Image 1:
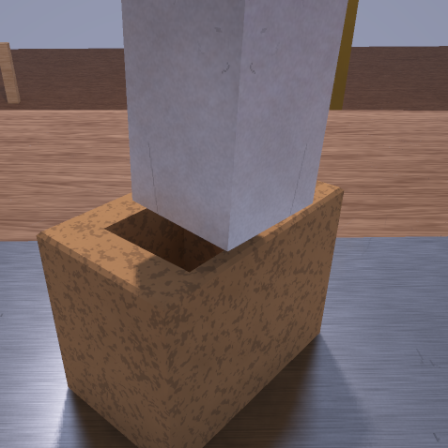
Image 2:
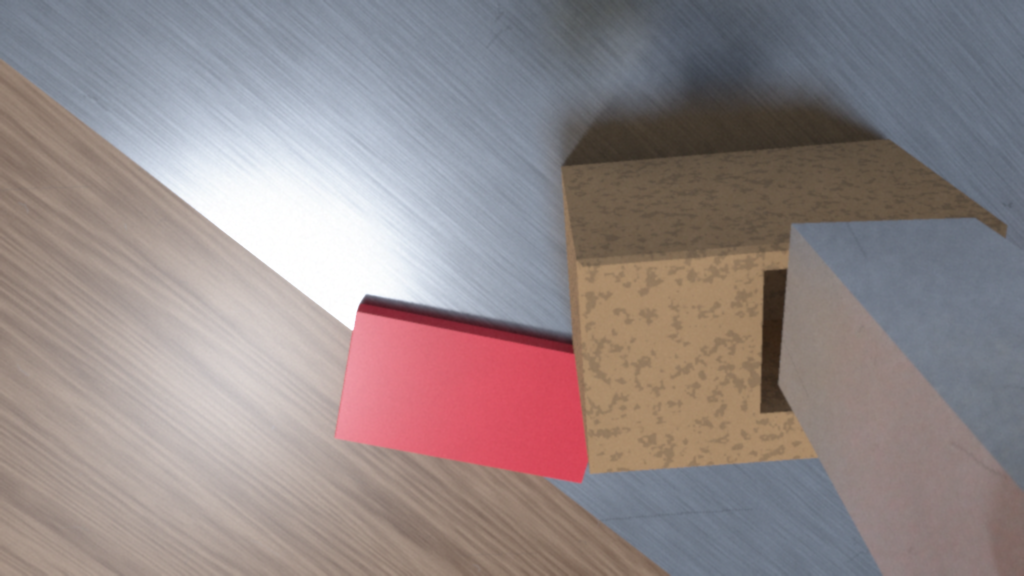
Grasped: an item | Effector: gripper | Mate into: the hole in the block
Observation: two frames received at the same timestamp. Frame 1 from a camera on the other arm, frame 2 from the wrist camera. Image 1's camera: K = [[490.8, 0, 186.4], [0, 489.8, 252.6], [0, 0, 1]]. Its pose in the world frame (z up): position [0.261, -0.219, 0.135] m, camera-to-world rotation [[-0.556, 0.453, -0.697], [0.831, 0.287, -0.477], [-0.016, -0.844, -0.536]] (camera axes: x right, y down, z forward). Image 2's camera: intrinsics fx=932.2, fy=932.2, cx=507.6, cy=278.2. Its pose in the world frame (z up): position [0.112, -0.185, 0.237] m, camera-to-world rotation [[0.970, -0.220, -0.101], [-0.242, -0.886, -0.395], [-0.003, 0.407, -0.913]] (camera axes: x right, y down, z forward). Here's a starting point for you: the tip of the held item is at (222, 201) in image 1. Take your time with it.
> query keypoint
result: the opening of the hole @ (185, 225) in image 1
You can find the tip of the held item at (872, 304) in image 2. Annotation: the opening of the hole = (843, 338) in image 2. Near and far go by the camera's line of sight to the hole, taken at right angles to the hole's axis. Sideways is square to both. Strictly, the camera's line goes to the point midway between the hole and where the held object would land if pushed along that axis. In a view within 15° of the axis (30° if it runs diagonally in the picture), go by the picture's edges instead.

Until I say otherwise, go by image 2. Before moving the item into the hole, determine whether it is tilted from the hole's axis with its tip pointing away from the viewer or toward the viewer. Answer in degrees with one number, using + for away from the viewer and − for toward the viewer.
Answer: 2

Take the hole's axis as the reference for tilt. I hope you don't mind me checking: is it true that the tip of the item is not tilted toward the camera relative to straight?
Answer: Yes

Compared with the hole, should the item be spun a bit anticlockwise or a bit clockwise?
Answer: anticlockwise

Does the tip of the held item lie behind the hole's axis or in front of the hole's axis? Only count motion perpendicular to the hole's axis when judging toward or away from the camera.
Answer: in front
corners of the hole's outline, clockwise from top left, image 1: (103, 228), (183, 190), (267, 223), (189, 272)
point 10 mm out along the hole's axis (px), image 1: (185, 194)
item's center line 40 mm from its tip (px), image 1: (232, 38)
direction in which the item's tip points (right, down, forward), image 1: [-0.01, 0.83, 0.56]
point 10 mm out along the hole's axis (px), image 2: (860, 361)
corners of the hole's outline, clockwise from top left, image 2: (763, 270), (934, 256), (918, 402), (759, 413)
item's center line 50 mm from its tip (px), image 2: (999, 446)
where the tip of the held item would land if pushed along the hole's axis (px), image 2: (850, 277)
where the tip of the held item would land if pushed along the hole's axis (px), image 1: (221, 242)

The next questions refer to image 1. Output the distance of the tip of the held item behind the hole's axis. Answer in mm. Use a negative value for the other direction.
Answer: -9.6

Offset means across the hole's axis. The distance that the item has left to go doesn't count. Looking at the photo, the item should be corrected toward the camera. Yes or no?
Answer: No
